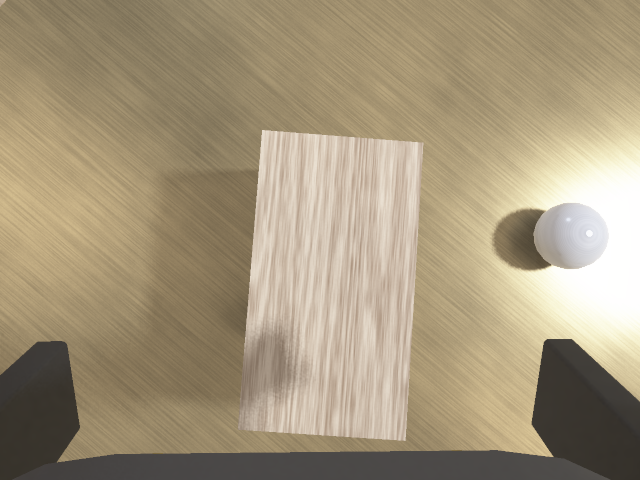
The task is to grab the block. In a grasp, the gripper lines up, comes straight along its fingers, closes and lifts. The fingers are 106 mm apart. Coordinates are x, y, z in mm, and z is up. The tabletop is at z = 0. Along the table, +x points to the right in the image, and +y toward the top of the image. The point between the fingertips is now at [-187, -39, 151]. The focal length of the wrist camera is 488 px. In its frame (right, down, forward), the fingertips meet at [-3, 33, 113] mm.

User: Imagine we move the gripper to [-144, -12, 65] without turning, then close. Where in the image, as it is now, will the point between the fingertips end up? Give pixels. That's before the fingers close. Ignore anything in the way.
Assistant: [412, 269]

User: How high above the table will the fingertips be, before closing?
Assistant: 65 mm

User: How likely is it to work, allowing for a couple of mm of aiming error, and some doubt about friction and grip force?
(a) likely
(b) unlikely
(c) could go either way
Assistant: b
